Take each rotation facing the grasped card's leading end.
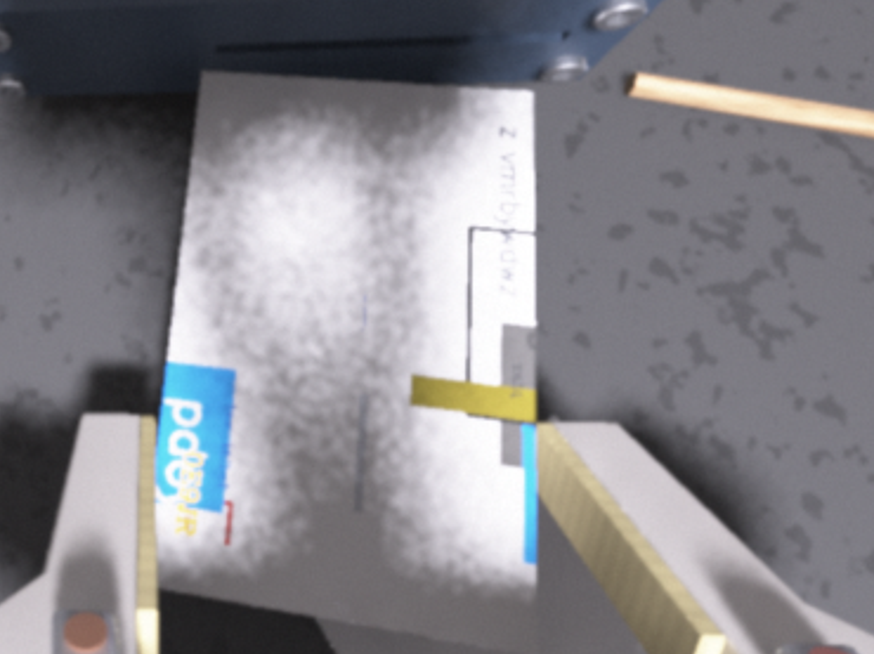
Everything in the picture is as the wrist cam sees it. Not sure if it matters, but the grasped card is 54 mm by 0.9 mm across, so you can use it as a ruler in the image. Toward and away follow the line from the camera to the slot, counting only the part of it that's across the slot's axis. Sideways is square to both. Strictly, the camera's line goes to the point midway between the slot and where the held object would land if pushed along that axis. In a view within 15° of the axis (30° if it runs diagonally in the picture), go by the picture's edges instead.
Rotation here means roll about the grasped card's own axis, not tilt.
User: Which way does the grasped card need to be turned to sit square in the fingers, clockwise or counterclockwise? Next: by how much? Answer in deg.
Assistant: 2° counterclockwise
